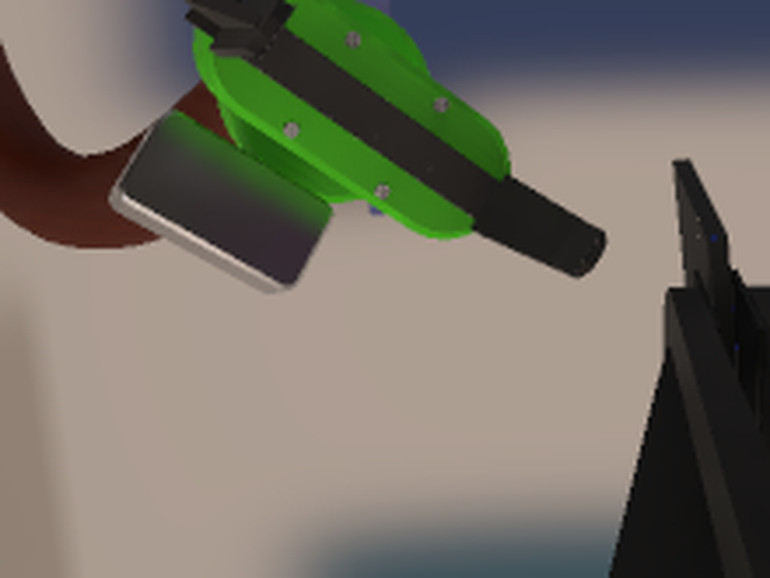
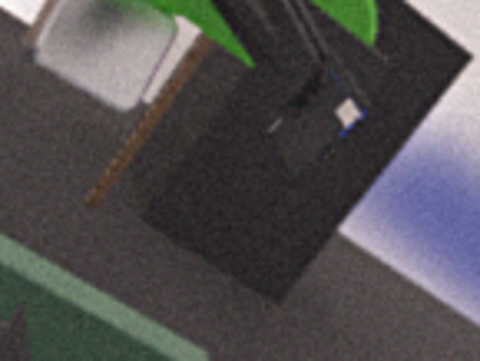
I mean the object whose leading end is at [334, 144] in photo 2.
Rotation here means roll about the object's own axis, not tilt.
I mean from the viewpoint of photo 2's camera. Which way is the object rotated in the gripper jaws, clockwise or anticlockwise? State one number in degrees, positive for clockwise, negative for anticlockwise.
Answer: 6
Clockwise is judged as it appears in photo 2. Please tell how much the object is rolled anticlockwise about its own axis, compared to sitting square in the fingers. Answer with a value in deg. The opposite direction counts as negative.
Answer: -6
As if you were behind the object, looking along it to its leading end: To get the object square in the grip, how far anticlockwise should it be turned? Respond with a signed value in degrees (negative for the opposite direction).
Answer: -6
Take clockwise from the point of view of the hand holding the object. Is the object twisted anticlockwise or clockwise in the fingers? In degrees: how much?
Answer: anticlockwise, 6°
